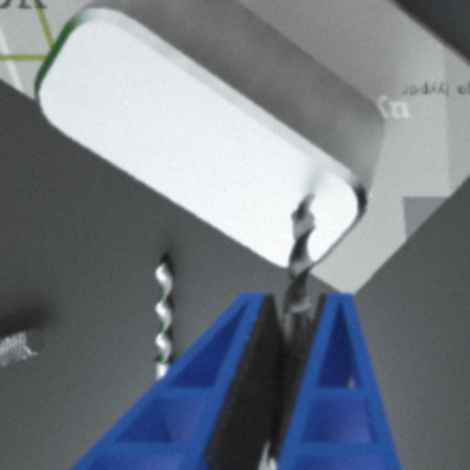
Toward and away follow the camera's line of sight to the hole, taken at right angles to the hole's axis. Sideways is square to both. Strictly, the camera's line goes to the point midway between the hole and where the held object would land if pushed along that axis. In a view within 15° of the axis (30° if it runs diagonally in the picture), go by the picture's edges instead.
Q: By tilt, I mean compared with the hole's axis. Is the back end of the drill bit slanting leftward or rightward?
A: It slants rightward.
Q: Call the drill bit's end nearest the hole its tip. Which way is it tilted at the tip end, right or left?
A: left
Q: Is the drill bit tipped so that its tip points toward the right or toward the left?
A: Its tip points toward the left.
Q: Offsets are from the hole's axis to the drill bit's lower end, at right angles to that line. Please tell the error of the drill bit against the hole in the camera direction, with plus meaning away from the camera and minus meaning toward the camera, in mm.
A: -5.5 mm
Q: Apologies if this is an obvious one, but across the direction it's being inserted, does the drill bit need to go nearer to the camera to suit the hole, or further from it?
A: further
